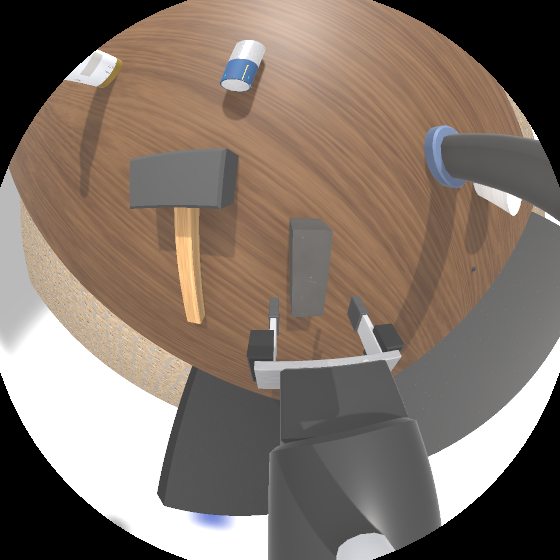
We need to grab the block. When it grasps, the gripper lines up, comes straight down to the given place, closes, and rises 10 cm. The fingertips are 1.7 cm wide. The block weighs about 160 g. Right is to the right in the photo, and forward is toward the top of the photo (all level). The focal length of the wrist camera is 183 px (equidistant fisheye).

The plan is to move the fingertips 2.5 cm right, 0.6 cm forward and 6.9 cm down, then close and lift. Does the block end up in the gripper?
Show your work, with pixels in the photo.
Open fingertips: [301, 264] and [350, 264]
Their height above the table: 1.8 cm
Way in: a finger hits the block at [298, 271].
Answer: No.

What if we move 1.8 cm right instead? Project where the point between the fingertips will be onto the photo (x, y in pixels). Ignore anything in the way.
[335, 306]

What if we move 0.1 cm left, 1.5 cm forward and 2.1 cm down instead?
[311, 278]

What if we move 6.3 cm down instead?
[306, 271]

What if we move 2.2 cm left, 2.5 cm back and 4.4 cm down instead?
[286, 300]

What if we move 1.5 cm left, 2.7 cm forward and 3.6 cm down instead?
[295, 258]

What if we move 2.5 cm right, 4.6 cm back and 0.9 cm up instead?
[335, 348]

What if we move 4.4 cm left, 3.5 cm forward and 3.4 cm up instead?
[254, 295]

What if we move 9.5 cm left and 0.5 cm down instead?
[205, 301]
